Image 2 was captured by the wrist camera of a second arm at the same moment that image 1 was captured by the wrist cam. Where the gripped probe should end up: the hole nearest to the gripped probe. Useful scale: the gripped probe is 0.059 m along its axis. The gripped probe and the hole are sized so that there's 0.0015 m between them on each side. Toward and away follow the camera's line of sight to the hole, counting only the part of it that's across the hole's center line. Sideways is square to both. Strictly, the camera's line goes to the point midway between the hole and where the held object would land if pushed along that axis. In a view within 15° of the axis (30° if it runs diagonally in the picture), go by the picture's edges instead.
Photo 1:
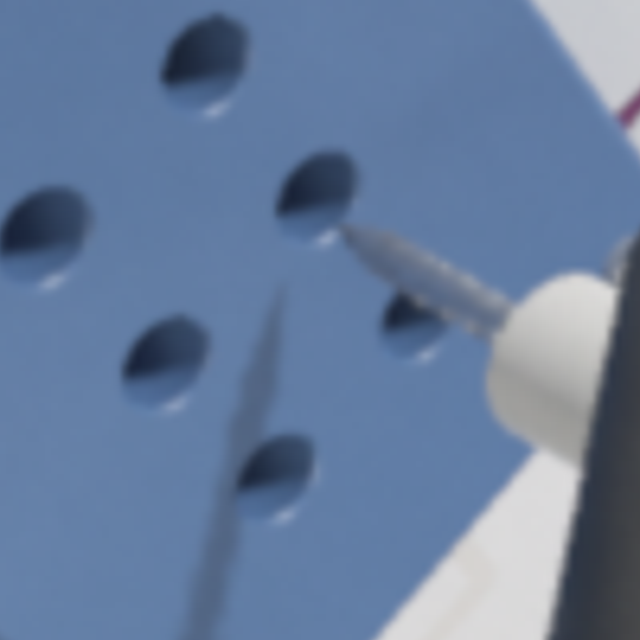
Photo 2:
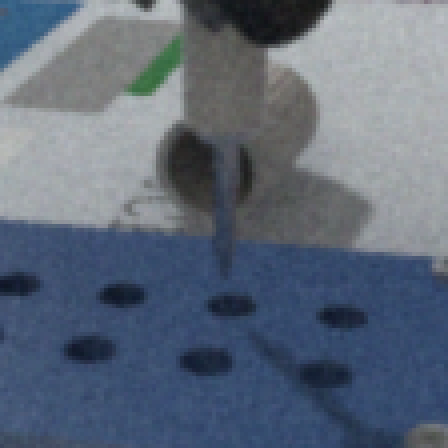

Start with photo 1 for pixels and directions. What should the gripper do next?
It's lined up and straight, so guide it straight in.
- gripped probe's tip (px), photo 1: x=337, y=226
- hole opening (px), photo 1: x=319, y=198
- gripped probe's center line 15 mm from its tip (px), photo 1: x=506, y=327
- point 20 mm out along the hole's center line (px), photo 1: x=543, y=331
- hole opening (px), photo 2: x=232, y=305
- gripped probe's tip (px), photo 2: x=224, y=281
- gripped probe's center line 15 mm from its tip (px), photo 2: x=225, y=154
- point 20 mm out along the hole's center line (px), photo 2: x=232, y=138
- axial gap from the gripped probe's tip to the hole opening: 3.4 mm
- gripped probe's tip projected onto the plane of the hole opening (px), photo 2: x=224, y=308
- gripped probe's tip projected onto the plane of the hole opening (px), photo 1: x=302, y=205
